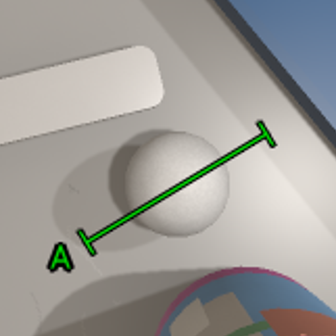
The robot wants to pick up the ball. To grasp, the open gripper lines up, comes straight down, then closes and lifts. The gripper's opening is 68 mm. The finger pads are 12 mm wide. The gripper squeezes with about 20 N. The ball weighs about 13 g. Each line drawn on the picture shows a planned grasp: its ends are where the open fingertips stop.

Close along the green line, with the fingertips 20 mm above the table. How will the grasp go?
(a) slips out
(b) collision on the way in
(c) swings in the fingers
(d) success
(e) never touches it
d
